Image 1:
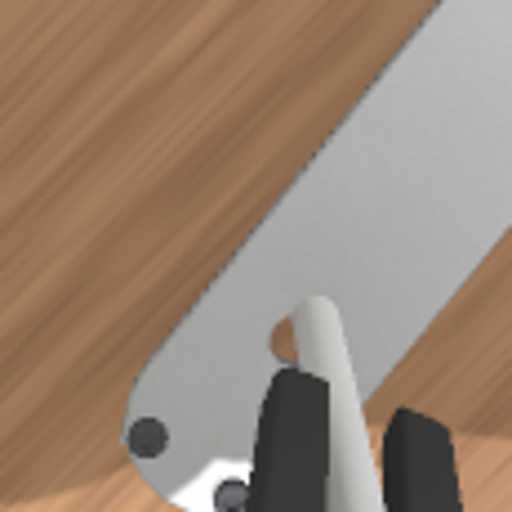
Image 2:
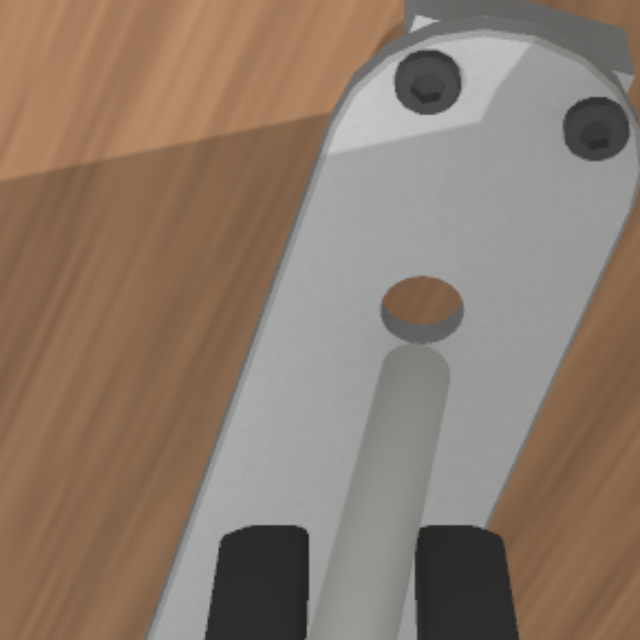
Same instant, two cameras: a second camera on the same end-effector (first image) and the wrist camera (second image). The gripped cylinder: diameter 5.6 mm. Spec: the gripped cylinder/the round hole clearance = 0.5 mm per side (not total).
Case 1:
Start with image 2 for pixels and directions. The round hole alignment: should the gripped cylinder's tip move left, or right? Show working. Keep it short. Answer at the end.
Tip at (415, 375), round hole at (422, 310)
Gap along the axis ≈ 2.6 mm
Pushed straight in, it lands at (415, 354)
Its miss has a component of 7.8 px left
Scale that way ≈ 12.66 px/mm
Offset = 7.8 / 12.66 = 0.6 mm
=> right

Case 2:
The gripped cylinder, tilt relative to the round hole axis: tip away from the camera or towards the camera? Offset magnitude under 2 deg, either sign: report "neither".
away

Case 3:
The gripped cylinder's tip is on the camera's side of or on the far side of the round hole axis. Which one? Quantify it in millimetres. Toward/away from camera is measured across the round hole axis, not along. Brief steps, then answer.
Image 2: tip at (415, 375), round hole at (422, 310)
Image 1: tip at (315, 316), round hole at (296, 341)
Let g be the gap along the axis, d the offset away from image 2's camera, and s the offset to the right in image 2
s ≈ -0.6 mm
In image 2 it looks 5.0 mm out along the axis: 0.6 g + 0.8 d = 5.0
In image 1 it looks -2.6 mm out along the axis: 0.33 g - 0.84 d - 0.43 s = -2.6
Solving: g = 2.5 mm, d = 4.4 mm
=> far side, 4.4 mm

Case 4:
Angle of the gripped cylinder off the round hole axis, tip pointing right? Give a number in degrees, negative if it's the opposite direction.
7
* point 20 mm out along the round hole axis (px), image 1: (305, 404)
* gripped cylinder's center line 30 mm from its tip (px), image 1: (347, 472)
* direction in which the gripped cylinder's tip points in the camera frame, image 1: [-0.13, -0.37, 0.92]
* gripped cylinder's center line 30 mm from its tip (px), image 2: (363, 591)
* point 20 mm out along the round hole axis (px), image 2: (425, 481)
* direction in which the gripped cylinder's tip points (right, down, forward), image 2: [0.14, -0.35, 0.93]
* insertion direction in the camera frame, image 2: [0.01, -0.52, 0.86]
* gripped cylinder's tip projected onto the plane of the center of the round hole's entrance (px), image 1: (313, 310)
